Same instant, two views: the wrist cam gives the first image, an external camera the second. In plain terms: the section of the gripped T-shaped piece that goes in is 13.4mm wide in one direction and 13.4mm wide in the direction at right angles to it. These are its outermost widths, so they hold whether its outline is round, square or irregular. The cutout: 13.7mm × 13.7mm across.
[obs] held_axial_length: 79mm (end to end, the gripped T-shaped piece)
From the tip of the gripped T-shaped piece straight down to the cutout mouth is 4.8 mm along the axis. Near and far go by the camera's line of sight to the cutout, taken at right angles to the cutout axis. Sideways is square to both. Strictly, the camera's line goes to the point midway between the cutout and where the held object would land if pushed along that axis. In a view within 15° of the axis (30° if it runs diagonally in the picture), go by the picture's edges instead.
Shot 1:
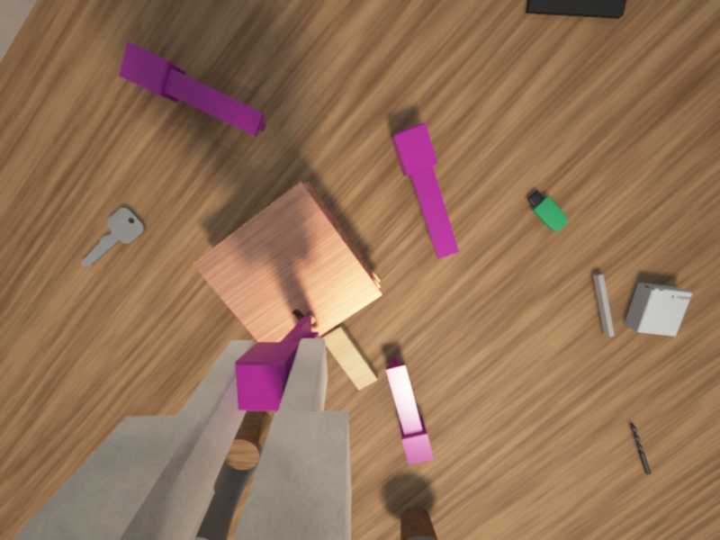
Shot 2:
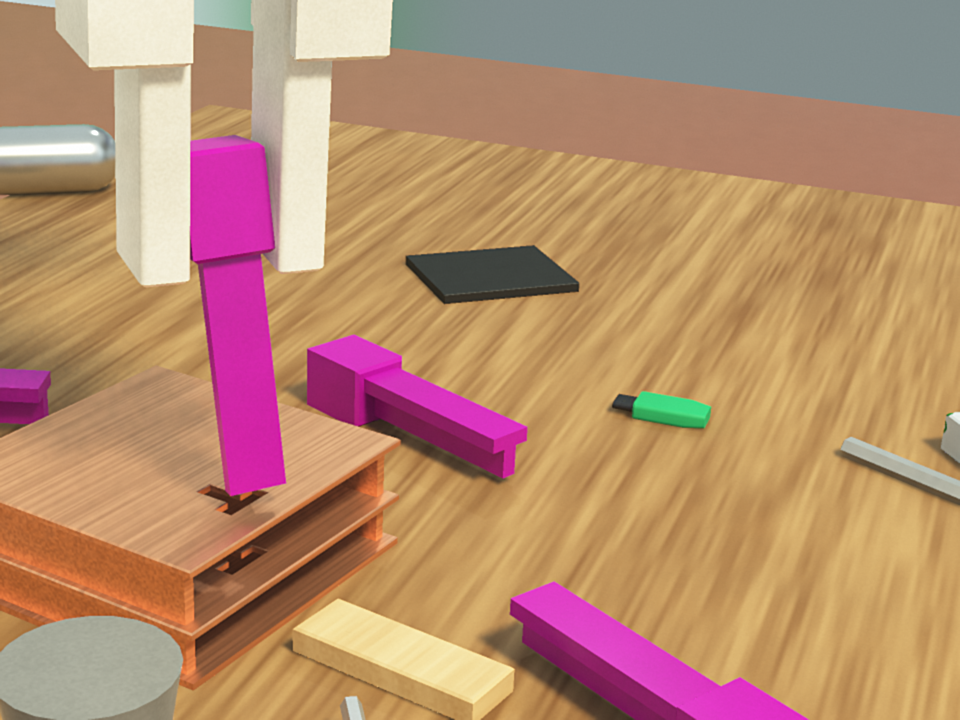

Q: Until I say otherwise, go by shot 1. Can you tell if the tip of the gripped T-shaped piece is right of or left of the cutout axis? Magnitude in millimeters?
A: Right, 5.7 mm
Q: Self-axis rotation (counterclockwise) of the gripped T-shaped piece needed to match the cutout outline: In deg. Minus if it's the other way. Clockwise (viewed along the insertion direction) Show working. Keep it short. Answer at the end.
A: Across its tip, its midline runs from (296, 327) to (318, 327)
Matched to the cutout, that would run from (298, 333) to (316, 321)
So it's rolled about 34° clockwise
Answer: 34
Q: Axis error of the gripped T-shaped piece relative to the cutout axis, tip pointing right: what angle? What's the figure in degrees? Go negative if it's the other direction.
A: 6
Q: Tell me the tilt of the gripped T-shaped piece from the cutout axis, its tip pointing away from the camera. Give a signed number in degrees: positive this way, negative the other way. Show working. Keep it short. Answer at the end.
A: Tip at (307, 327)
50 mm back along its center line: (283, 358)
If it were straight, that would be at (290, 373)
The difference has a component of 11.6 px toward the camera
At about 1.95 px/mm, that's 11.6 / 1.95 = 5.9 mm
Its back end leans asin(5.9 / 50) = 7° that way, so its tip points away from the camera
Answer: 7
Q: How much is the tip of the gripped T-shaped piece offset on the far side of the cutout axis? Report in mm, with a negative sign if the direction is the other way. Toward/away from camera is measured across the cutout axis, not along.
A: 1.7
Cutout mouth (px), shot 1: (301, 318)
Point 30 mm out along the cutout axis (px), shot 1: (291, 341)
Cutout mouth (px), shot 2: (226, 495)
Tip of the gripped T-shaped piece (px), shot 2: (249, 481)
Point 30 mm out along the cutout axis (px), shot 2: (224, 378)
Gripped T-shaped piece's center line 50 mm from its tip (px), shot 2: (225, 273)
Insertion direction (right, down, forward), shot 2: [-0.04, 0.92, 0.39]
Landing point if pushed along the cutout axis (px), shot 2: (250, 499)
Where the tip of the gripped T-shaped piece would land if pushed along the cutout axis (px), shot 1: (308, 324)
